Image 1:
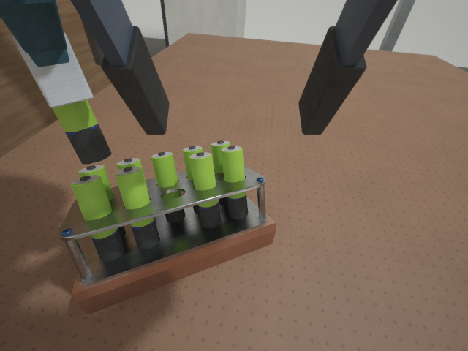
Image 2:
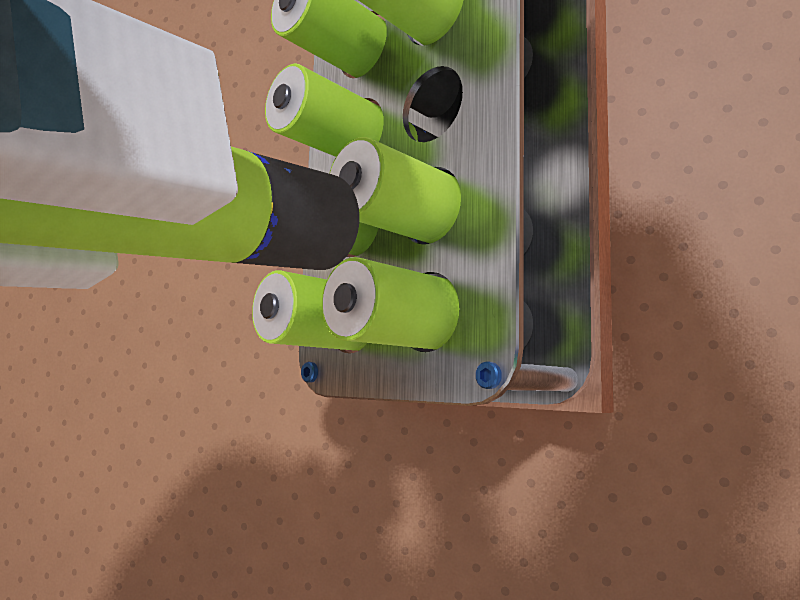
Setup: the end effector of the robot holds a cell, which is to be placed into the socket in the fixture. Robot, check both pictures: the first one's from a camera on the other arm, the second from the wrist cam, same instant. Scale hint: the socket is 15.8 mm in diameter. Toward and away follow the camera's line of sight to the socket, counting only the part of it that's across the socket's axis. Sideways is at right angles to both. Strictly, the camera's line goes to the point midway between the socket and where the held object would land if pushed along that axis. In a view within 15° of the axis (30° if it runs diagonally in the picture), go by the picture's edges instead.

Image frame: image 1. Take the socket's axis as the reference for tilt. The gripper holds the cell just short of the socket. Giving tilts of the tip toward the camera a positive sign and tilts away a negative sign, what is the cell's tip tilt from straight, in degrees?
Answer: -5°

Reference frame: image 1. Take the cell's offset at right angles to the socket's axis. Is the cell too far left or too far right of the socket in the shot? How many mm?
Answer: Left, 33.5 mm

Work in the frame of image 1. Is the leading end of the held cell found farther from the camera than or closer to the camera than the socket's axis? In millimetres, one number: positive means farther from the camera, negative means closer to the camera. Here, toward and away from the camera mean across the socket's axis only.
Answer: -5.1
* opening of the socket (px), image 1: (173, 193)
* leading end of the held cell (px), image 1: (97, 158)
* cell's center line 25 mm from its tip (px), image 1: (72, 109)
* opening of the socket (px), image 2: (431, 104)
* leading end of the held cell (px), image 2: (325, 222)
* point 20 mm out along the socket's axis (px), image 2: (361, 63)
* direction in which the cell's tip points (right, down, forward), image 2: [0.60, 0.02, 0.80]
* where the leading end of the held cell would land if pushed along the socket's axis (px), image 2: (454, 259)
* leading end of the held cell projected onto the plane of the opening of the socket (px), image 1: (115, 213)
